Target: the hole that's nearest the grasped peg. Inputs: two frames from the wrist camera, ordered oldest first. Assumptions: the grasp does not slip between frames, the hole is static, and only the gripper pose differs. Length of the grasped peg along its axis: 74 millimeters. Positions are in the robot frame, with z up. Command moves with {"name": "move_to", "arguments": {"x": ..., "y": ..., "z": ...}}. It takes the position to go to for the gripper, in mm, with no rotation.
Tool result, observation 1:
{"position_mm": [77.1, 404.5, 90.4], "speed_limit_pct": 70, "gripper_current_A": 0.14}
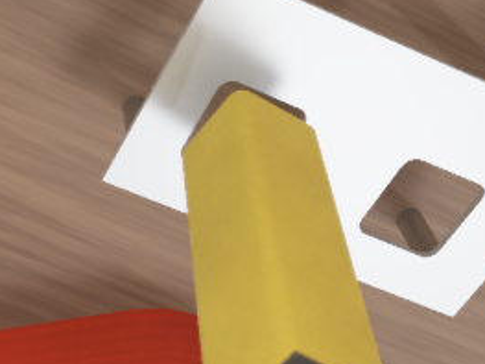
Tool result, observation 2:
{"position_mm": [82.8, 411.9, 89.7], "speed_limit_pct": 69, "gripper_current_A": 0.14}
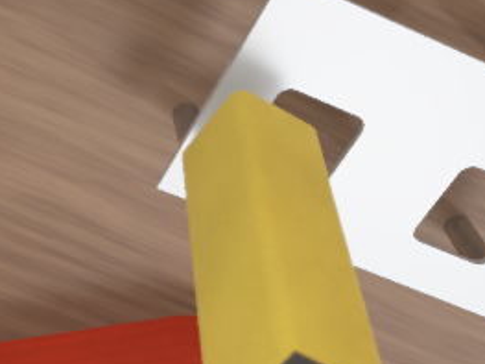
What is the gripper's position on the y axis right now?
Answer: 411.9 mm
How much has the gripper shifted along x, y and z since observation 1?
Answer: [5.7, 7.4, -0.7]
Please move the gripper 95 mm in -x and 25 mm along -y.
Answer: {"name": "move_to", "arguments": {"x": -12.2, "y": 386.9, "z": 89.7}}
